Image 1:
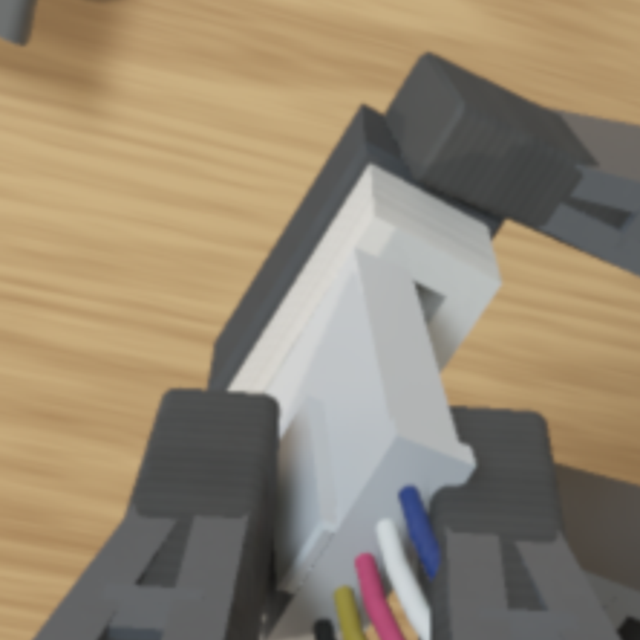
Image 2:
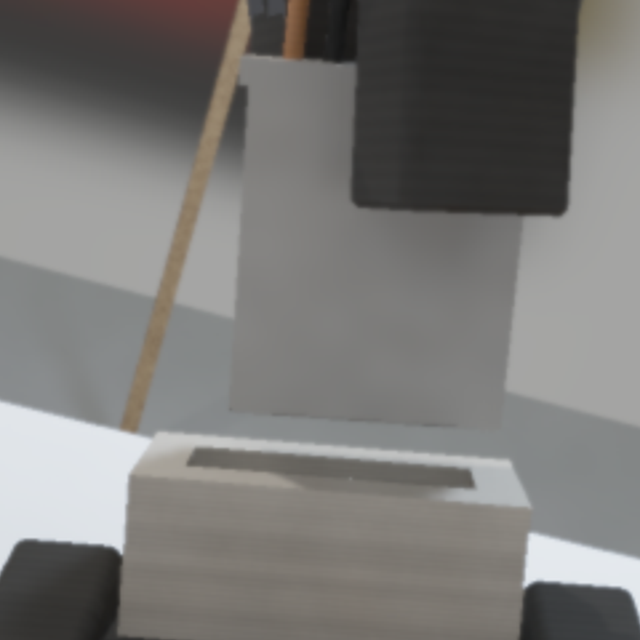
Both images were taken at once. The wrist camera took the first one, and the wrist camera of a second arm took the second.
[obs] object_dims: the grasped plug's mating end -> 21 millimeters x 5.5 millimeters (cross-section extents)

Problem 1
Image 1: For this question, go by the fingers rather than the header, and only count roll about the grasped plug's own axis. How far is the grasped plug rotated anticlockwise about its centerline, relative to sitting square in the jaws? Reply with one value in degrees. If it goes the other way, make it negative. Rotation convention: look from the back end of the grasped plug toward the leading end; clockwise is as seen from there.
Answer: -25.4
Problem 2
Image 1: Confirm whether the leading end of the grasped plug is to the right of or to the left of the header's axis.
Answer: Left
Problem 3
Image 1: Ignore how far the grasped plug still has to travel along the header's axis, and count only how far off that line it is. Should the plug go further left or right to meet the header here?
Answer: right
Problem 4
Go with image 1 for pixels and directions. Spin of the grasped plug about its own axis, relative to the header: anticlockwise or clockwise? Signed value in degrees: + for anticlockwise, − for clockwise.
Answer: 1.8
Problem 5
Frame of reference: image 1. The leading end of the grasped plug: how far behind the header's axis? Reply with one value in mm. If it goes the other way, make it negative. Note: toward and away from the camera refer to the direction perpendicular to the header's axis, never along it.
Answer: -4.2
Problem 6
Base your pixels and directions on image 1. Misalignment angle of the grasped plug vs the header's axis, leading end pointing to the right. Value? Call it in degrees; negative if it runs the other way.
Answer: -4.9
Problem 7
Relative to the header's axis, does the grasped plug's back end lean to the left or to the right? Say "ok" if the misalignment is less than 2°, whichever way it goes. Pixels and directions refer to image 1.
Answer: Right
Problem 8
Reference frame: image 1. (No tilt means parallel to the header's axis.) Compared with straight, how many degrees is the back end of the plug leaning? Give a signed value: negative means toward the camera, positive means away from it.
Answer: +2.9°
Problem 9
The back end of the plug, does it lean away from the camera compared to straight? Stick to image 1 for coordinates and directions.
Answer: Yes
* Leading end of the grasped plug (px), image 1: (323,355)
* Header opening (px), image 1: (355,376)
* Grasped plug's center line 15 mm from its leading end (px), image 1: (338,465)
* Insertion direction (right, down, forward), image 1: [-0.04, -0.33, 0.94]
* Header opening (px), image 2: (331,467)
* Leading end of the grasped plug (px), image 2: (363,411)
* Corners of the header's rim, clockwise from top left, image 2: (195,445), (469,468), (477,489), (184,465)
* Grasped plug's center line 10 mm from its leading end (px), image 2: (374,288)
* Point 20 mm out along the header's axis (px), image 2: (353,203)
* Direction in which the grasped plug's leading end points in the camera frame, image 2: [-0.08, 0.98, 0.20]
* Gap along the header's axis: 3.4 mm
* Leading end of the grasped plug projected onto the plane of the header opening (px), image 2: (360,454)
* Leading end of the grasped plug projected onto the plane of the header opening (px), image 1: (323,335)
